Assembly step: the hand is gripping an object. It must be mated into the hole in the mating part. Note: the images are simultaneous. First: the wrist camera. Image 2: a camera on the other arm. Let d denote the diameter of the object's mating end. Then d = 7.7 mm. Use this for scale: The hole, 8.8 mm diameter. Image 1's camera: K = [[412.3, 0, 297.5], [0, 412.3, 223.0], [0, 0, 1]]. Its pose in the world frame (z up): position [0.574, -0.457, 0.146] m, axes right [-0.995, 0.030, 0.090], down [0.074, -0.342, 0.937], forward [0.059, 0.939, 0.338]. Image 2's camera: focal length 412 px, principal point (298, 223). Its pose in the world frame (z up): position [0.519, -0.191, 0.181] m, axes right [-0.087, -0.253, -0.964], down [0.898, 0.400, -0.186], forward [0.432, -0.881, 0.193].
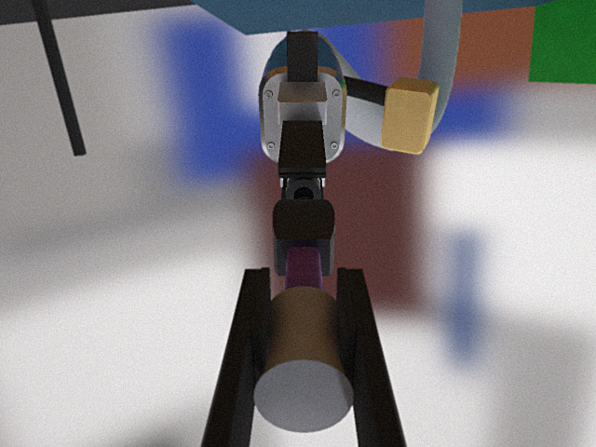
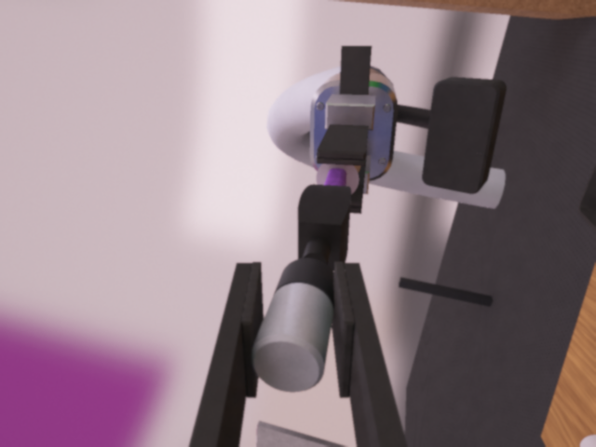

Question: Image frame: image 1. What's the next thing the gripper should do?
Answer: It's lined up and straight, so push it straight in.
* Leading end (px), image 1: (303, 205)
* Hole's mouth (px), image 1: (303, 196)
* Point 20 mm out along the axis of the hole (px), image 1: (303, 214)
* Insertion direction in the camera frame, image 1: [0.01, -0.42, 0.91]
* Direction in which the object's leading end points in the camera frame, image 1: [0.01, -0.42, 0.91]
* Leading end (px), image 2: (314, 263)
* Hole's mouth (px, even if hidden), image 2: (309, 283)
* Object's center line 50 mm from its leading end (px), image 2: (331, 199)
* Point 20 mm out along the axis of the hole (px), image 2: (318, 247)
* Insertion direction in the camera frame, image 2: [-0.17, 0.42, -0.89]
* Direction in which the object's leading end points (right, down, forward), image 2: [-0.17, 0.42, -0.89]
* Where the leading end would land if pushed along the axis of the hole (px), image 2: (309, 283)
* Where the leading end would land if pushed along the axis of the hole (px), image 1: (303, 196)
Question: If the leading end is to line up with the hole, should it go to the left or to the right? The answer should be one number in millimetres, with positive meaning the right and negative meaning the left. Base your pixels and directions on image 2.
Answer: 0.0
